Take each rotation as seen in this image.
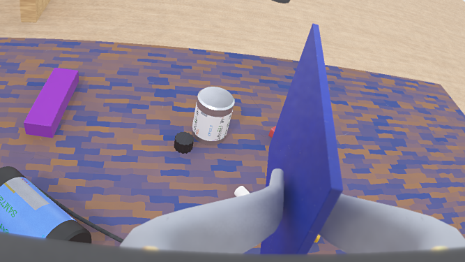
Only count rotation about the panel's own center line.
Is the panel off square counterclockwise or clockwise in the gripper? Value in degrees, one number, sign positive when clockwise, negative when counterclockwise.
18
